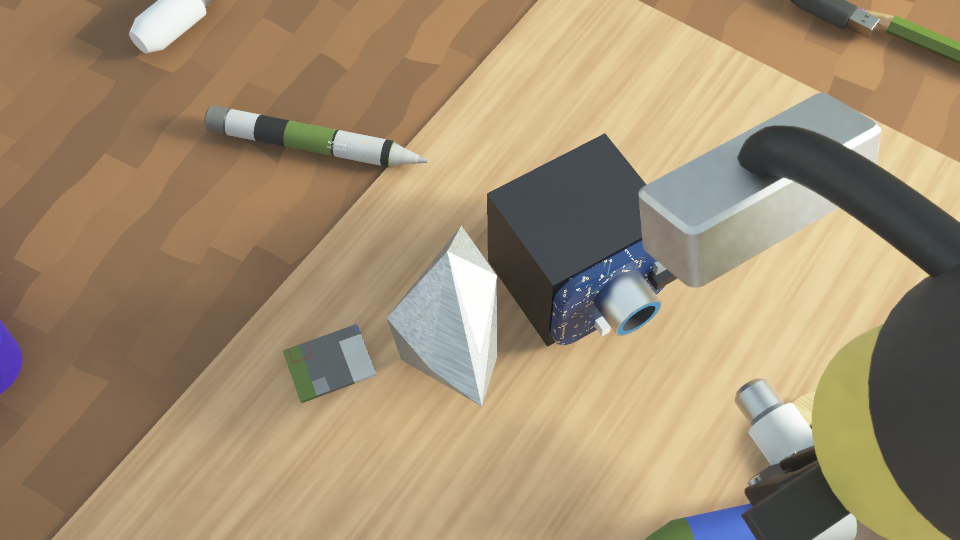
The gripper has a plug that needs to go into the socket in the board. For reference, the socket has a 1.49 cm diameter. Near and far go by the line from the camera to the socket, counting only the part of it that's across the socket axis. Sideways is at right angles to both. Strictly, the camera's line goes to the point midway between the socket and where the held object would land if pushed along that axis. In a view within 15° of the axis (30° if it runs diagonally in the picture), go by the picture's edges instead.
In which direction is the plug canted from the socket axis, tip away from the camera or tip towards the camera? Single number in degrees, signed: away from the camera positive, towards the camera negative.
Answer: 1.0
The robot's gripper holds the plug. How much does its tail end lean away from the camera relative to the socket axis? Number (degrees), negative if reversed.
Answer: -1.0
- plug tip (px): (747, 386)
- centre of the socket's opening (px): (639, 318)
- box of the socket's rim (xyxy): [622, 305, 655, 330]
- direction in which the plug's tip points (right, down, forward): [-0.47, -0.77, 0.43]
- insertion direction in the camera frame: [-0.51, -0.75, 0.42]
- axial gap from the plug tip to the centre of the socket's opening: 44.6 mm
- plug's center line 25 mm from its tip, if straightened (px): (791, 443)
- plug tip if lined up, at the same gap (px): (710, 413)
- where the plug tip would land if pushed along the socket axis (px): (674, 292)
